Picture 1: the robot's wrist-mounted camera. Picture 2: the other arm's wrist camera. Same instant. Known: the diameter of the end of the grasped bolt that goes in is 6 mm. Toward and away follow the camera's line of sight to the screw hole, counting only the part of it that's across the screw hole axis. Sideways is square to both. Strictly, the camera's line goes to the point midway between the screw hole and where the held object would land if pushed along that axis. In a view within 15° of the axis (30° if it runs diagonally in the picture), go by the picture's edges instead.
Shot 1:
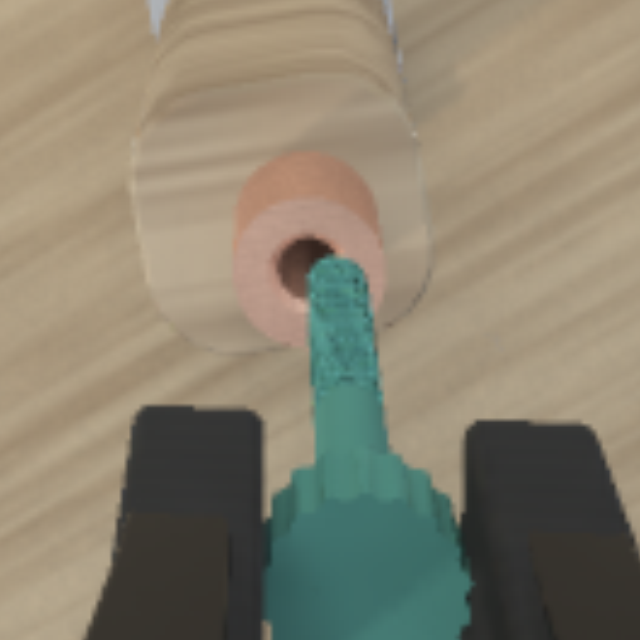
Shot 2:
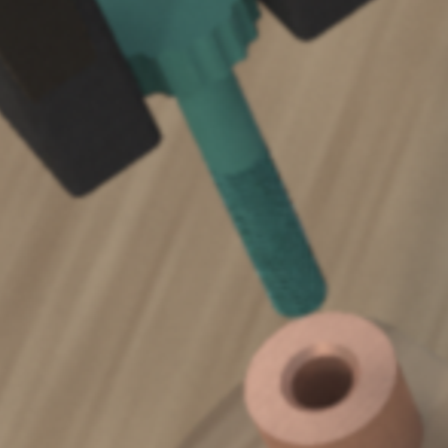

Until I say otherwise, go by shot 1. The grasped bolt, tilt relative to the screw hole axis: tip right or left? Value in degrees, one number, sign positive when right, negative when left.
0

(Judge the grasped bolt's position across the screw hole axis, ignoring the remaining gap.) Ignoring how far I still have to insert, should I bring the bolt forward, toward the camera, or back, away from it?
I should bring it back.

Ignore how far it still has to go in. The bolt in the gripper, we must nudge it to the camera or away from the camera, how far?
Away from the camera, 2.8 mm.
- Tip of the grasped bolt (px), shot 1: (337,284)
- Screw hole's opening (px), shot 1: (309,273)
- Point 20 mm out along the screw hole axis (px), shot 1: (314,376)
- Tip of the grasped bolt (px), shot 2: (300,295)
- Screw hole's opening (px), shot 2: (320,377)
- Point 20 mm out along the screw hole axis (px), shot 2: (266,261)
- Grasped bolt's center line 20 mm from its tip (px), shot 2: (244,172)
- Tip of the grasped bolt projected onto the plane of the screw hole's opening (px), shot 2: (322,345)
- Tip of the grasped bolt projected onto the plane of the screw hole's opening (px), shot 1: (333,244)
